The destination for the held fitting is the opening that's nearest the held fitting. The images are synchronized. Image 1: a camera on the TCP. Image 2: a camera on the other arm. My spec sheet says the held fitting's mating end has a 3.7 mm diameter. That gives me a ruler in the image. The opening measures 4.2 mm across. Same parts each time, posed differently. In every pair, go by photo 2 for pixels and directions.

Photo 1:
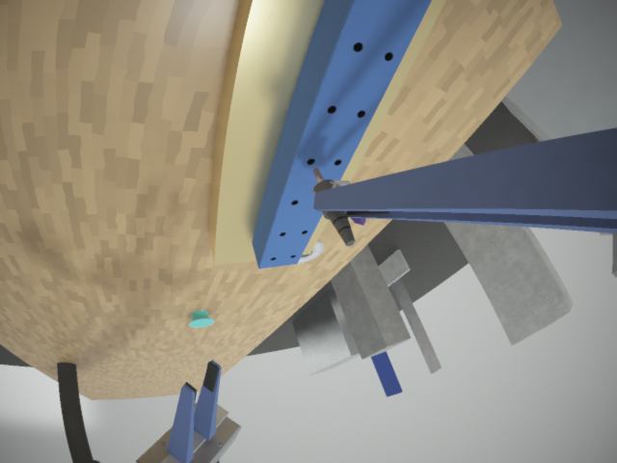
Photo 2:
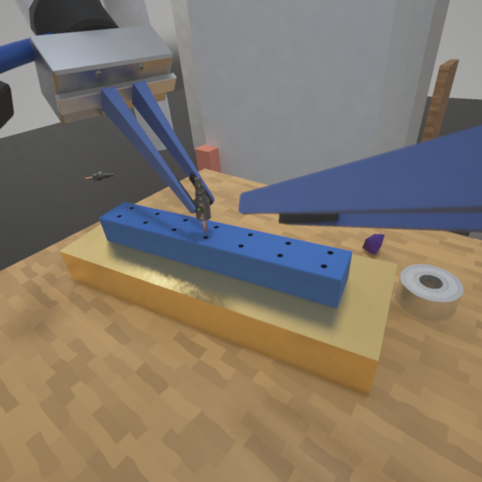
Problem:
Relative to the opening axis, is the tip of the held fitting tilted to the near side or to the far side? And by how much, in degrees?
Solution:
0°

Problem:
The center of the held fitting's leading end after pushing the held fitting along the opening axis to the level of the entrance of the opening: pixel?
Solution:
x=207, y=236

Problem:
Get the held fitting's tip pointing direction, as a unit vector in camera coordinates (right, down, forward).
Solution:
[0.08, 0.82, 0.57]

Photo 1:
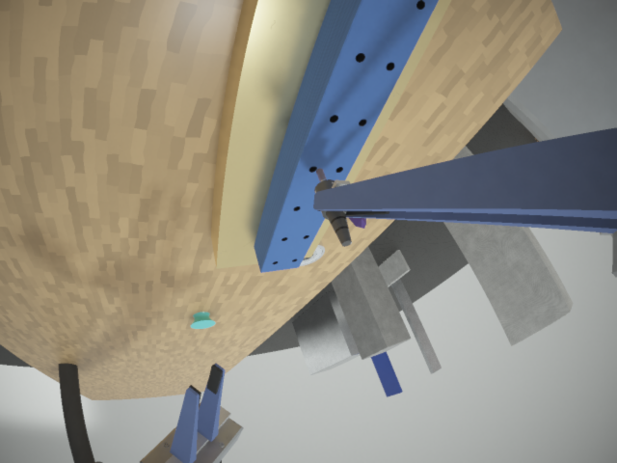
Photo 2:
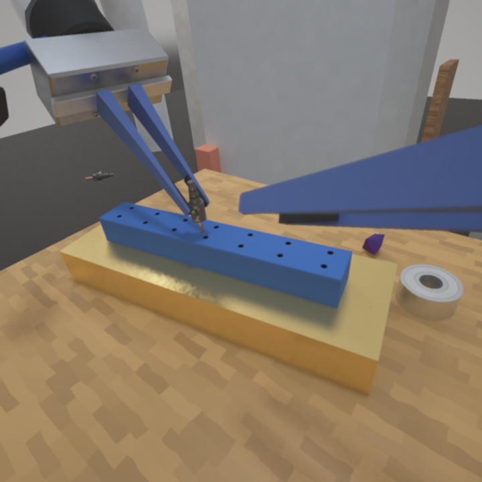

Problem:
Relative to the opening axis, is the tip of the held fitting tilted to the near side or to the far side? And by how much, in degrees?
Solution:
4° to the far side

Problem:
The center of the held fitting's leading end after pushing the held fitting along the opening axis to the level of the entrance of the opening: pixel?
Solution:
x=203, y=235

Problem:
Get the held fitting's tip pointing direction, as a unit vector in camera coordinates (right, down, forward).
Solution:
[0.12, 0.77, 0.63]

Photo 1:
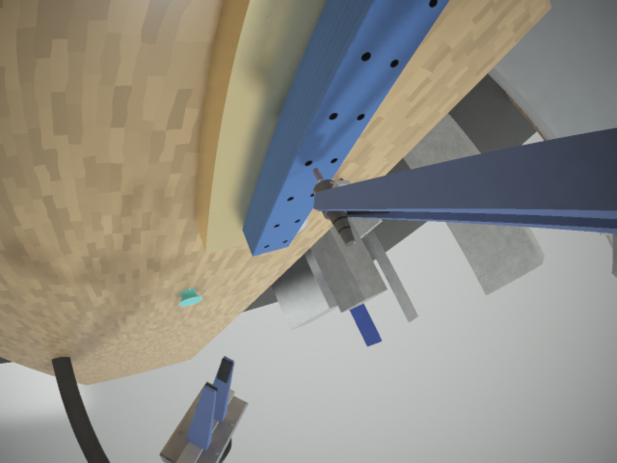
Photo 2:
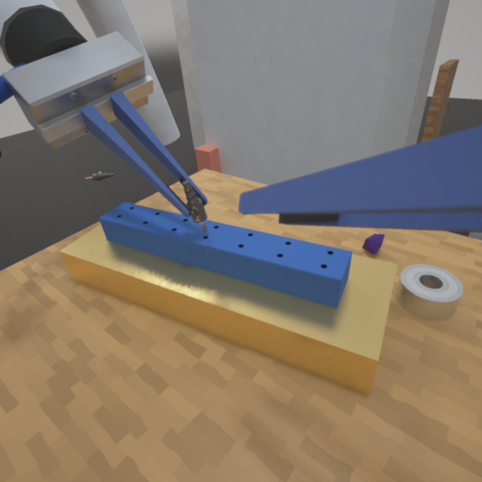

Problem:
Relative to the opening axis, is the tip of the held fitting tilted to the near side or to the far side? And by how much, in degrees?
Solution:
3° to the far side

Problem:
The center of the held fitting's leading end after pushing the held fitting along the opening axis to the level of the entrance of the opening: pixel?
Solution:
x=206, y=236

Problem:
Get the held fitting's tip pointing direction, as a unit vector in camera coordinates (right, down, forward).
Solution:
[0.26, 0.75, 0.61]
